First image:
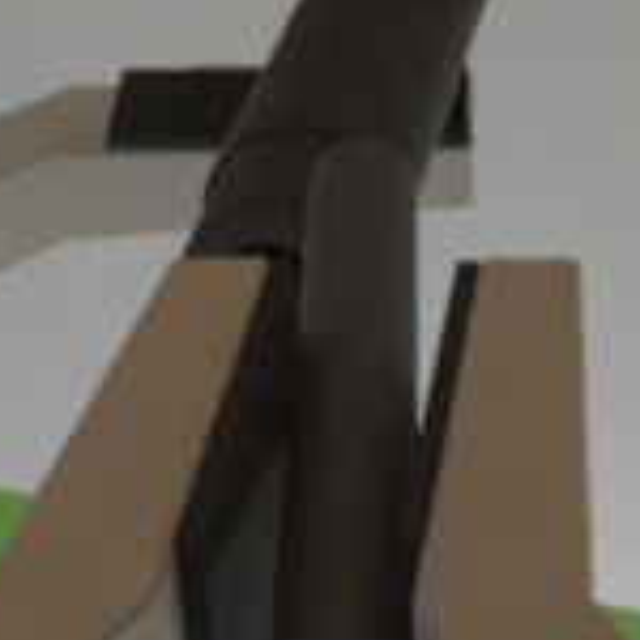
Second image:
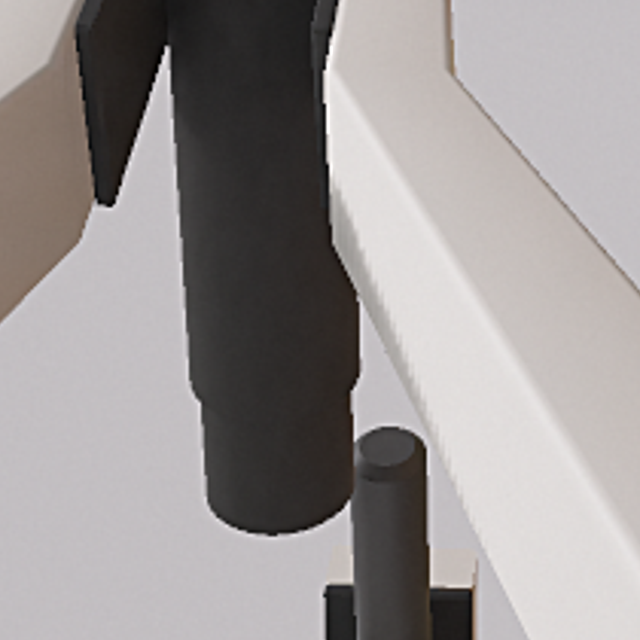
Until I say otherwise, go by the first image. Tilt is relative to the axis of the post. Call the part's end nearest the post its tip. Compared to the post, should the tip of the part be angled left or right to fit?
Right.
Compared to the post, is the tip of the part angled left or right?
Left.
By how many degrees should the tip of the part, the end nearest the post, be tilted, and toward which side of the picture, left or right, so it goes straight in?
8° to the right
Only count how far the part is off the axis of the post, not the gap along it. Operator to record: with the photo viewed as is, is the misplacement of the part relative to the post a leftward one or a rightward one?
Leftward
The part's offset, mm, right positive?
-4 mm
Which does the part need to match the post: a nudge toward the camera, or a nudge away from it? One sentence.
It needs a nudge toward the camera.
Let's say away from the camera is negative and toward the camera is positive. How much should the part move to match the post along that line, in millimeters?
+7 mm
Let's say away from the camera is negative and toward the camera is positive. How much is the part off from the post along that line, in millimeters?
-7 mm
